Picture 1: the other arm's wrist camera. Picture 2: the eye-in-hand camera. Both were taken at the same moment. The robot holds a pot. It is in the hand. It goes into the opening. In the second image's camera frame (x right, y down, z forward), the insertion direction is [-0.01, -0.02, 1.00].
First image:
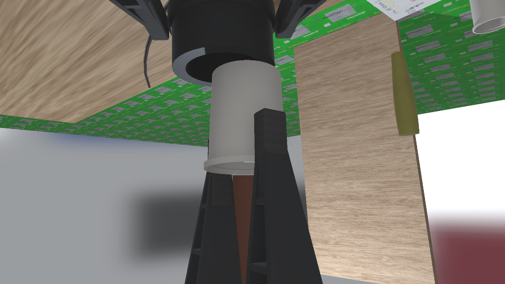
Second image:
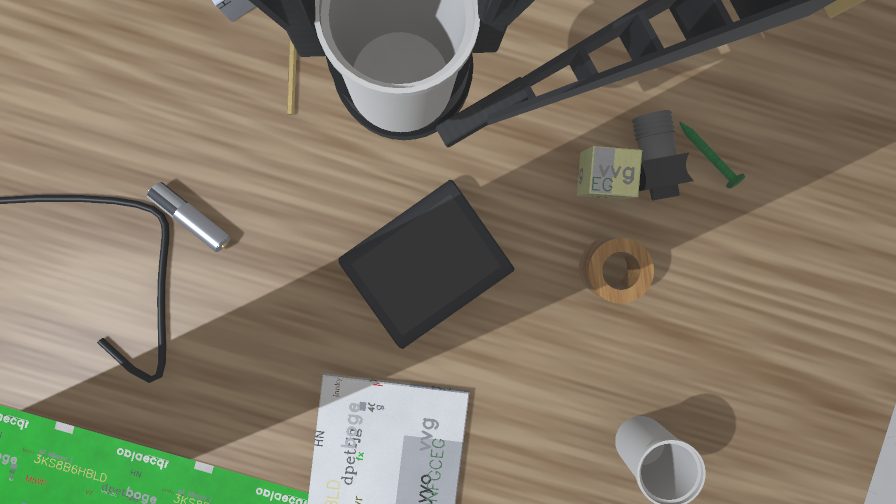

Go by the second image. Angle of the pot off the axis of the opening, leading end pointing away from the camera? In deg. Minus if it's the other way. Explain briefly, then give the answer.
If it were straight, the pot would be seen about 16° from end-on
It's seen about 20° from end-on
Its rear end leans 20 - 16 = 4° away from the camera, so its leading end points towards the camera
Answer: -4
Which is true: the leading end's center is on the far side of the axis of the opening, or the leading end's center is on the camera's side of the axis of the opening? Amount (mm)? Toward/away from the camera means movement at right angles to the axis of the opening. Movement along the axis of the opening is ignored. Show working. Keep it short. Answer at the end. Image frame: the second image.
The second image: leading end at (400, 80), opening at (398, 45)
The first image: leading end at (246, 77), opening at (224, 69)
Let g be the gap along the axis, d the offset away from the second image's camera, and s the offset to the right in the second image
s ≈ -1.4 mm
In the second image it looks -8.3 mm out along the axis: 0.33 g + 0.94 d + 0.01 s = -8.3
In the first image it looks 3.1 mm out along the axis: 0.92 g - 0.11 d - 0.37 s = 3.1
Solving: g = 1.7 mm, d = -9.4 mm
Answer: 9.4 mm to the camera's side
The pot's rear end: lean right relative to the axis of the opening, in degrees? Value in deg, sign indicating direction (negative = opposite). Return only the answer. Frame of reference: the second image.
4
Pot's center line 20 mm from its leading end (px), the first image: (246, 126)
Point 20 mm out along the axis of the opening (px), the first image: (226, 121)
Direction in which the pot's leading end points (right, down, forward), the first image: [-0.01, -0.96, 0.26]
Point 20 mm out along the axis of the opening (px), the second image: (392, 14)
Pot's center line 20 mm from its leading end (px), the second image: (399, 47)
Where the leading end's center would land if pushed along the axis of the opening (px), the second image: (401, 82)
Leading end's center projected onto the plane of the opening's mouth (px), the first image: (246, 73)
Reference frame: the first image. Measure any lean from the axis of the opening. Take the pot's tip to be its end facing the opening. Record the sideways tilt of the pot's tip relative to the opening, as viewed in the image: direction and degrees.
Right, 2°
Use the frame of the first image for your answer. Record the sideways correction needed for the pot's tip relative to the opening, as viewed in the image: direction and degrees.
Left, 2°
